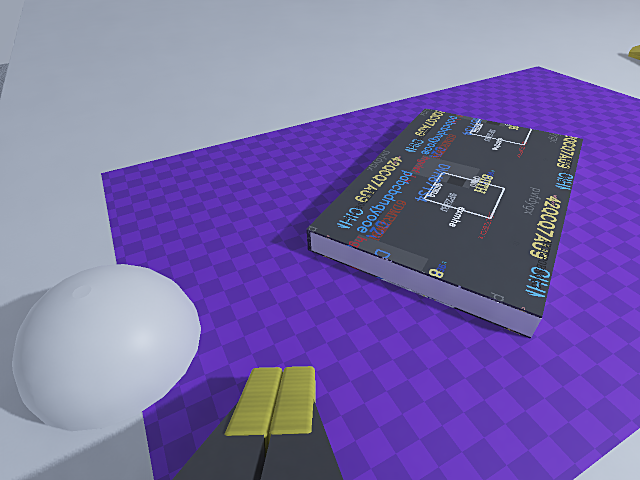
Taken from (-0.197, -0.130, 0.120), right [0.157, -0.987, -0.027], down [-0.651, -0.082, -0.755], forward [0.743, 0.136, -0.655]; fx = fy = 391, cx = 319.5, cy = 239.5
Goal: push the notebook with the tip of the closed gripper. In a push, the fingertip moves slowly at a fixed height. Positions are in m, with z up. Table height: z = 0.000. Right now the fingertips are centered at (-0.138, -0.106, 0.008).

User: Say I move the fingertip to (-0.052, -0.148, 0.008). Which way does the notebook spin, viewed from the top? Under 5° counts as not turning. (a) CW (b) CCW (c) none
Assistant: c
